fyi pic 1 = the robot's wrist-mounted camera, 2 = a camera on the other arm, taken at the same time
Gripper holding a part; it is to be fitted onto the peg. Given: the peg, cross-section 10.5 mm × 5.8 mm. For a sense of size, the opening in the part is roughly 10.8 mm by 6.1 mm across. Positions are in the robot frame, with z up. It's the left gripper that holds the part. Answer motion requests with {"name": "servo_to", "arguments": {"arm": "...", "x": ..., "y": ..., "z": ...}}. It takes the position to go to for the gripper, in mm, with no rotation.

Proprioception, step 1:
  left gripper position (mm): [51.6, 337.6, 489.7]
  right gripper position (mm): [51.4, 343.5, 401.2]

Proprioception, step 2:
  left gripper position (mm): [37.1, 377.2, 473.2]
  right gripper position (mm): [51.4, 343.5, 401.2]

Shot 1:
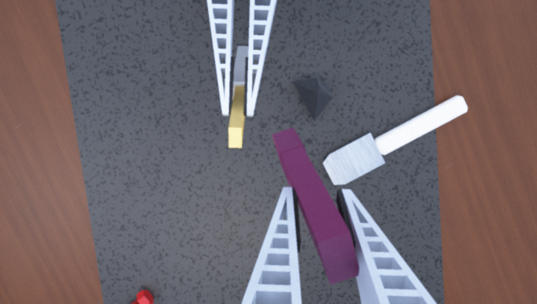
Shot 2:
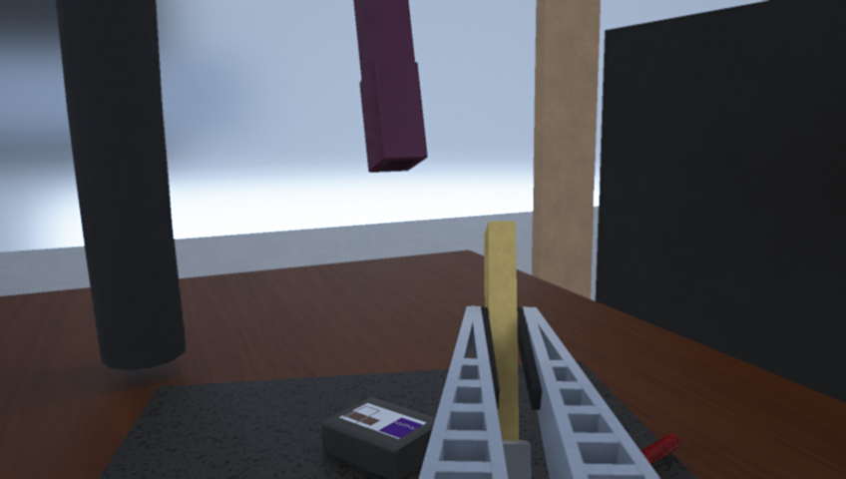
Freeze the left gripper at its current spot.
{"name": "servo_to", "arguments": {"arm": "left", "x": 37.1, "y": 377.2, "z": 473.2}}
